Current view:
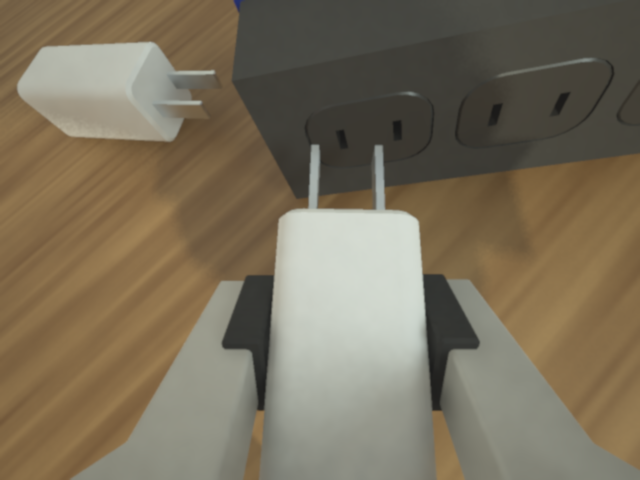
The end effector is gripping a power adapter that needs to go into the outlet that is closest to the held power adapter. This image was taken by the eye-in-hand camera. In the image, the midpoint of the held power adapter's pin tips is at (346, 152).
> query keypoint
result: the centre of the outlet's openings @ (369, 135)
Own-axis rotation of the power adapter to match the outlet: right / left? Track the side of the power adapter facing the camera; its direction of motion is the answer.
left
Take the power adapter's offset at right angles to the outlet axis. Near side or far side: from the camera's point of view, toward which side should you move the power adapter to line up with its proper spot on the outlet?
Far side
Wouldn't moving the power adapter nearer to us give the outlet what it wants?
No
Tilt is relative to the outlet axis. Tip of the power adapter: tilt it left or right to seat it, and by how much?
Left by 3°
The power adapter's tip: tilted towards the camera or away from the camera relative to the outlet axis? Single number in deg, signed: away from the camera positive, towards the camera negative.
-3
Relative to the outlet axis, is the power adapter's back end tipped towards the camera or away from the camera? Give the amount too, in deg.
3° away
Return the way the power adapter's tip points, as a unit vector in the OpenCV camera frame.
[0.03, -0.93, 0.36]
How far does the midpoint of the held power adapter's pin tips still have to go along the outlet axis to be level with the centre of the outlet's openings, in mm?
8.3 mm
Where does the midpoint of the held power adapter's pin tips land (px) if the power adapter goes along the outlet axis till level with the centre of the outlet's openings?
(344, 121)
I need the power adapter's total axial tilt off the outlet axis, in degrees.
5
